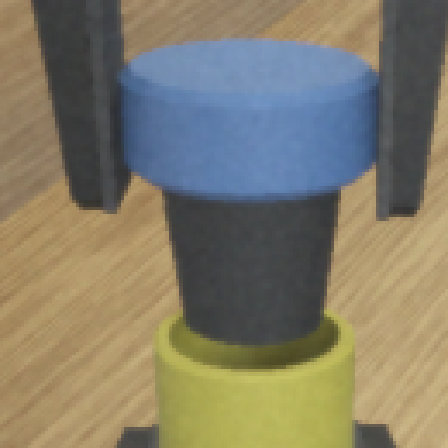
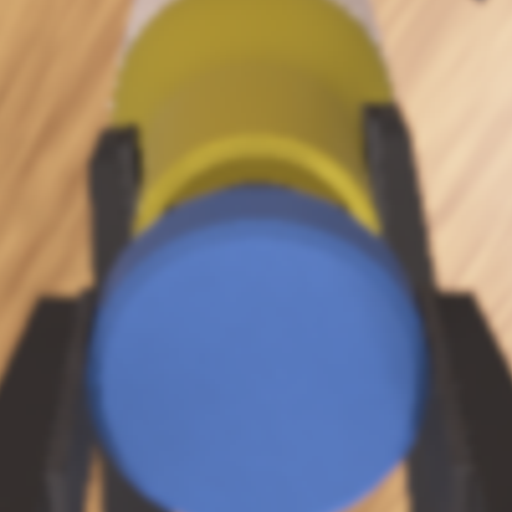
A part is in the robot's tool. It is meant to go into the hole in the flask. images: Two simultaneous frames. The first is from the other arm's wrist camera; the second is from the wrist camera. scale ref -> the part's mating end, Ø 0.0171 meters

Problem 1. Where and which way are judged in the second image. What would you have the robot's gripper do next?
It's lined up and straight, so push it straight in.
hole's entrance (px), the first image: [254, 333]
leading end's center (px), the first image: [254, 316]
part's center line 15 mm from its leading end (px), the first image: [251, 172]
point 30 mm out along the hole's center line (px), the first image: [249, 31]
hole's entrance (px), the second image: [257, 257]
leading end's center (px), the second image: [257, 263]
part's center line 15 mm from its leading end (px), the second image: [258, 332]
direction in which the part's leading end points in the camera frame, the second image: [-0.08, -0.39, 0.92]
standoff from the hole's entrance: 1.8 mm
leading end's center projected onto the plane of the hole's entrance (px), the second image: [257, 256]
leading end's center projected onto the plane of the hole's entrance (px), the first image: [254, 332]

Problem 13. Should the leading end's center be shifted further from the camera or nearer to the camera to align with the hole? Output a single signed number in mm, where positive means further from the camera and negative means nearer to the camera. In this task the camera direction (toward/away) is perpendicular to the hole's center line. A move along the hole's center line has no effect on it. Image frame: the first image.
-0.1
